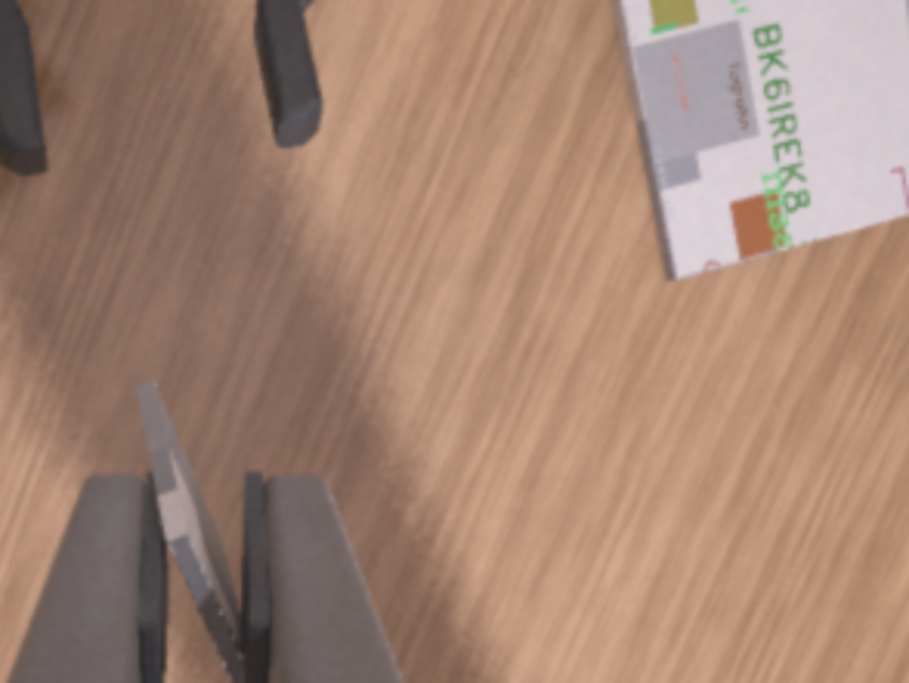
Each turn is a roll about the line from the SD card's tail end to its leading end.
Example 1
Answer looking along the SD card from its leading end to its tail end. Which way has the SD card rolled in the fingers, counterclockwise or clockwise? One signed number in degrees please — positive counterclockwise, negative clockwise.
-19.5

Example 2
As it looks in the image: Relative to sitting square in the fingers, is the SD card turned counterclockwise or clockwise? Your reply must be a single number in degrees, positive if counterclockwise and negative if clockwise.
19.5

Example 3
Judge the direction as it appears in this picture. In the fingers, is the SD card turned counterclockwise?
Yes

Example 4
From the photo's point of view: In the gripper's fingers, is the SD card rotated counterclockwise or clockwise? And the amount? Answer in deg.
19.5° counterclockwise
